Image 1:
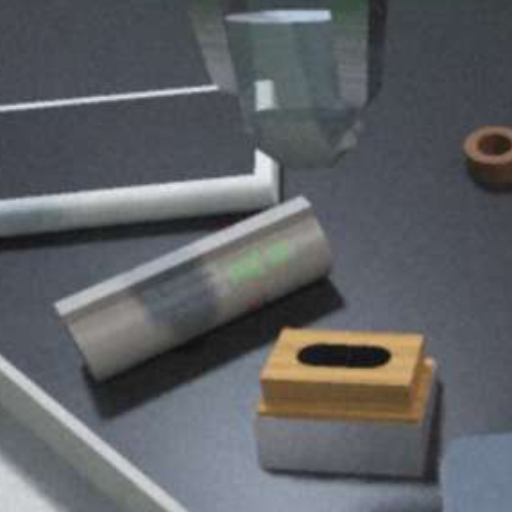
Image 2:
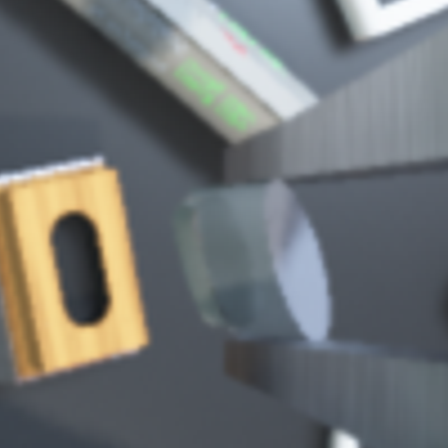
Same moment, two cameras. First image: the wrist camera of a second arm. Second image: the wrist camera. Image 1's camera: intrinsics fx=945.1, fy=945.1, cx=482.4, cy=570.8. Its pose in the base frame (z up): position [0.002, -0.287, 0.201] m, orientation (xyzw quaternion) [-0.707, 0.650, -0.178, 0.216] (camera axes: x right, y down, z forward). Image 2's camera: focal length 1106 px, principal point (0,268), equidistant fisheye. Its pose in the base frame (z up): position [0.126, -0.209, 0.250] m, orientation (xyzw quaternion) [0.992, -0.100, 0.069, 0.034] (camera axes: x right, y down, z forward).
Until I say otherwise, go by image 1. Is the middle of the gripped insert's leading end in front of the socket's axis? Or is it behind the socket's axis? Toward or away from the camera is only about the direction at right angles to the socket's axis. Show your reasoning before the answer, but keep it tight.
Image 1: leading end at (308,165), socket at (343,355)
Image 2: leading end at (193,262), socket at (80,269)
Let g be the gap along the axis, d the offset away from image 1's camera, and s the offset to the right in image 1
s ≈ -2.6 mm
In image 1 it looks 40.6 mm out along the axis: 0.86 g + 0.51 d = 40.6
In image 2 it looks 18.5 mm out along the axis: 0.44 g + 0.79 d + 0.42 s = 18.5
Solving: g = 48.5 mm, d = -2.2 mm
Final answer: In front
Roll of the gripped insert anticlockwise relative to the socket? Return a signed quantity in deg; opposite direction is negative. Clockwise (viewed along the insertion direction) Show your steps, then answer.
Across its leading end, its midline runs from (283,166) to (333,164)
Matched to the socket, that would run from (284,164) to (332,166)
So it's rolled about 9° anticlockwise
Final answer: 9
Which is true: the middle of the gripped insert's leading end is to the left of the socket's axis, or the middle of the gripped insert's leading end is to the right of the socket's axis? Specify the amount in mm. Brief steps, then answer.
Leading end at (308,165), socket at (343,355)
Gap along the axis ≈ 48.3 mm
Pushed straight in, it lands at (334,361)
Its miss has a component of 10.2 px to the left
Scale that way ≈ 3.99 px/mm
Offset = 10.2 / 3.99 = 2.6 mm
Final answer: 2.6 mm left
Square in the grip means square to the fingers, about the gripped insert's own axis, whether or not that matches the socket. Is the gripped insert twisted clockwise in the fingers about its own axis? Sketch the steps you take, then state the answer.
Across its leading end, its midline runs from (283,166) to (333,164)
Square in the fingers, that would run from (285,162) to (330,168)
So it's rolled about 21° anticlockwise
Final answer: No
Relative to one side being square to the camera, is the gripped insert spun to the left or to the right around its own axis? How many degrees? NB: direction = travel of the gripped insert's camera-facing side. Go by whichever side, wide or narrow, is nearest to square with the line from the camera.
7° left
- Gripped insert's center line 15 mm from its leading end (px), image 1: (298,90)
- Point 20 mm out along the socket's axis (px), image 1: (334,282)
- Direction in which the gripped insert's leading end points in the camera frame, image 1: [0.01, 0.72, 0.69]
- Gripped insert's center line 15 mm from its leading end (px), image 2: (244,261)
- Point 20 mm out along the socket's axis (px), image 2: (127,269)
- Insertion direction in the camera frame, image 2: [-0.37, 0.00, 0.93]
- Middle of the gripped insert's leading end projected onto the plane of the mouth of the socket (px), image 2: (67,262)
